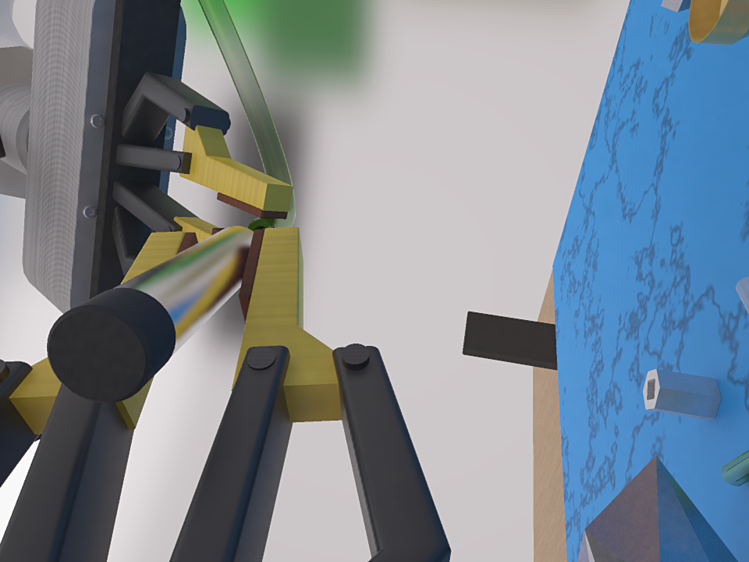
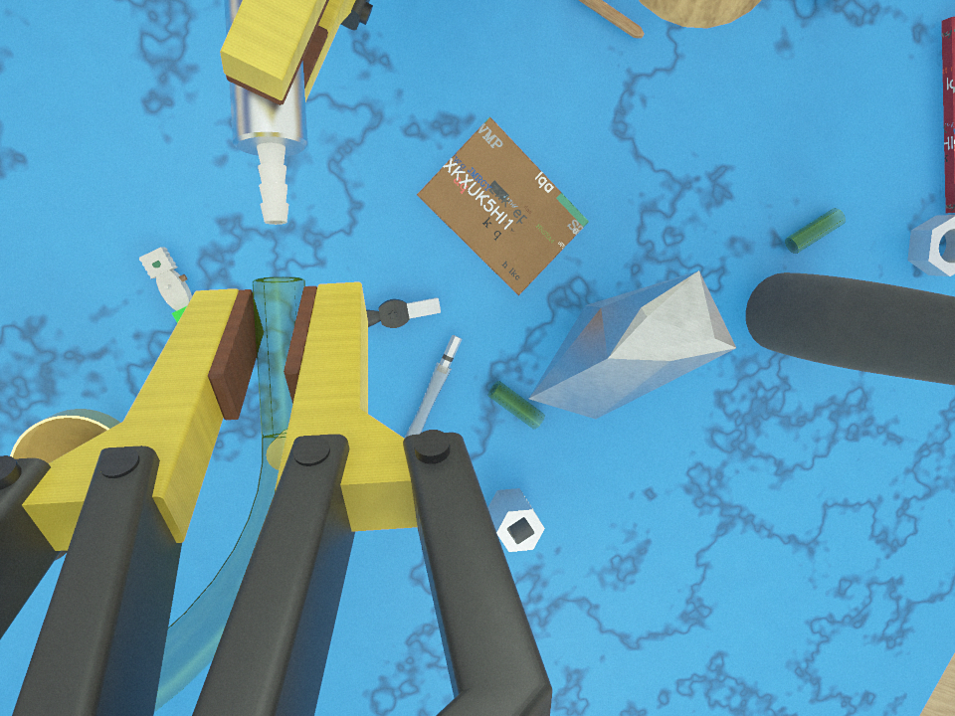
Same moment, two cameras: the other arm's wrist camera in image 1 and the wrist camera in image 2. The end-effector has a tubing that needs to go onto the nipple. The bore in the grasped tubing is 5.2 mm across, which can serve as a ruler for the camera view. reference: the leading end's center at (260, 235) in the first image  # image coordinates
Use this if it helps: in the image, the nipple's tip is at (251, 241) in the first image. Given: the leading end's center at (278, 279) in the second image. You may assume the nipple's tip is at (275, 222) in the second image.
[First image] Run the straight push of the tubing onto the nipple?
Yes. It's lined up and straight, so guide it straight on.
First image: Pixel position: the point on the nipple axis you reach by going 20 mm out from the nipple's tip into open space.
(267, 229)
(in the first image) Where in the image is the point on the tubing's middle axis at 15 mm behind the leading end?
(271, 227)
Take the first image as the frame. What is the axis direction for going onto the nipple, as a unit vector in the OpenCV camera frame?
[-0.02, 0.25, -0.97]
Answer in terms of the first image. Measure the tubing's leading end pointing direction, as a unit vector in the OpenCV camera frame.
[-0.02, 0.25, -0.97]
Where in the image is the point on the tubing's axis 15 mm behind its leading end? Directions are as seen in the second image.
(284, 364)
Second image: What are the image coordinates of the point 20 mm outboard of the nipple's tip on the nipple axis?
(282, 335)
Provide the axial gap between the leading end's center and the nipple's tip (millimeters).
10
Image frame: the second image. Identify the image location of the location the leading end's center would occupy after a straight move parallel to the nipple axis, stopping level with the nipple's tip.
(275, 222)
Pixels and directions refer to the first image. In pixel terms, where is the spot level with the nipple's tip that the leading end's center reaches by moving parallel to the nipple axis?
(252, 241)
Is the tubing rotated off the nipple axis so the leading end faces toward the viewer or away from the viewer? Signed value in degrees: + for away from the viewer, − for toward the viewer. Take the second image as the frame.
0
